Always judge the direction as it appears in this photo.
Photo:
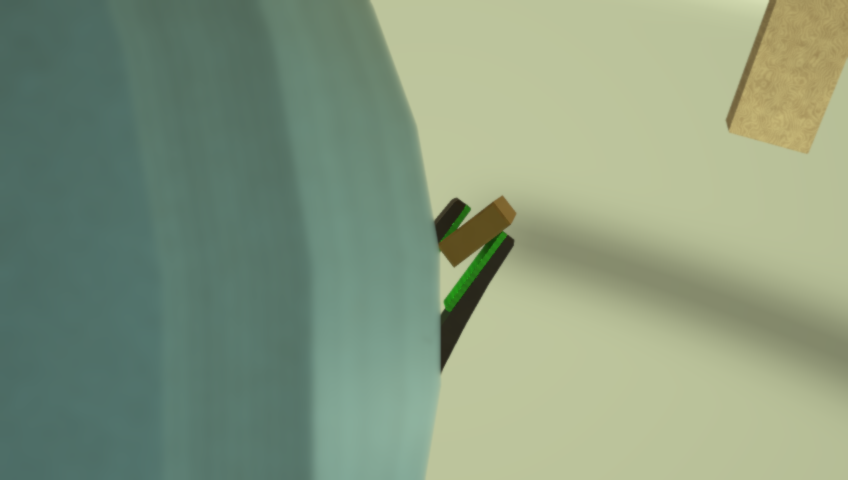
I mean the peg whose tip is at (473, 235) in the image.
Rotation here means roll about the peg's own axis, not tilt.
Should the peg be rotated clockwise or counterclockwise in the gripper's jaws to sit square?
counterclockwise

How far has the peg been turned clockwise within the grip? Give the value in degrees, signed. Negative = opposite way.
15
